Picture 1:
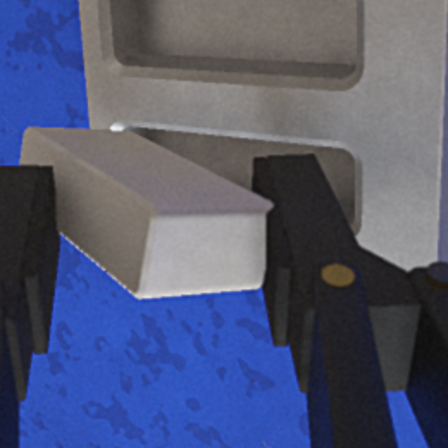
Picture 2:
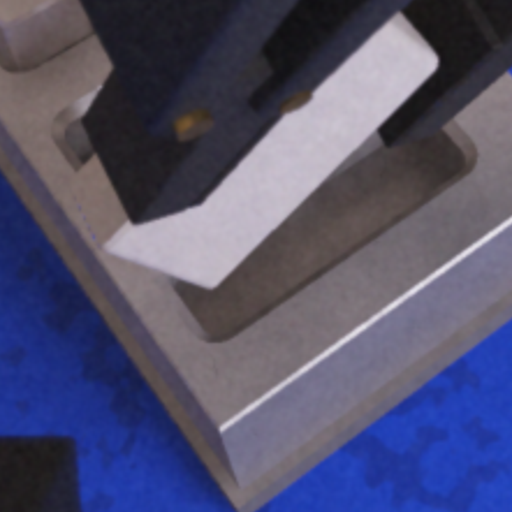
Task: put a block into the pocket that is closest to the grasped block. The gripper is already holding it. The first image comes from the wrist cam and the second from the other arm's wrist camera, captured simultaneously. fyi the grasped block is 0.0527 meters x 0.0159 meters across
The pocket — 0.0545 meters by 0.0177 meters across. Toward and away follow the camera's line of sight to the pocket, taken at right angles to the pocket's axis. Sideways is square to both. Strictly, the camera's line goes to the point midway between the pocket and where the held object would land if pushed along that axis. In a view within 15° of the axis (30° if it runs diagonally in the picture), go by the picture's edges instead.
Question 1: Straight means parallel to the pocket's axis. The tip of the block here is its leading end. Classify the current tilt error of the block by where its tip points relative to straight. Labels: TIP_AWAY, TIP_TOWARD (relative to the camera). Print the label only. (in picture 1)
TIP_TOWARD
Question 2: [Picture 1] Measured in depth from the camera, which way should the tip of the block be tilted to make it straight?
Away from the camera
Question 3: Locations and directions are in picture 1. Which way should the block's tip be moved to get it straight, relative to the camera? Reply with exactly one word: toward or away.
away
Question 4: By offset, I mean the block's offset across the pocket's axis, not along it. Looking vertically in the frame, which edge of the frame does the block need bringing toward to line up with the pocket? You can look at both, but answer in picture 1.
The bottom edge
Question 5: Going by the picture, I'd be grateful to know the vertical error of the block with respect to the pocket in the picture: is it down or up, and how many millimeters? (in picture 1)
Up, 2 mm
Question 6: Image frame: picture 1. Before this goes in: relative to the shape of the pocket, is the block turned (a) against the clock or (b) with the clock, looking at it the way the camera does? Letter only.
b
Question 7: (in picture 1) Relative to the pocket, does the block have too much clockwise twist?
Yes.
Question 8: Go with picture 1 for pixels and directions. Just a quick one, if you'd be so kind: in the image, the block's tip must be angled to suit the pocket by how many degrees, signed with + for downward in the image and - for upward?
-31°
